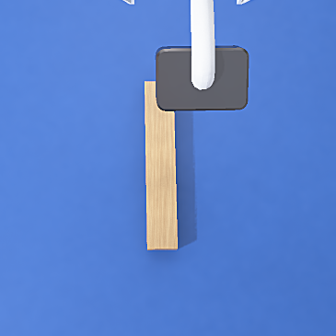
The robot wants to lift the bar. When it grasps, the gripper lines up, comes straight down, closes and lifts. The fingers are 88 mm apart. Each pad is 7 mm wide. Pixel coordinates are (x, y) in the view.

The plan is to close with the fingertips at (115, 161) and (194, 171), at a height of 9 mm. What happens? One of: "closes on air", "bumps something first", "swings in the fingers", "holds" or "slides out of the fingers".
holds
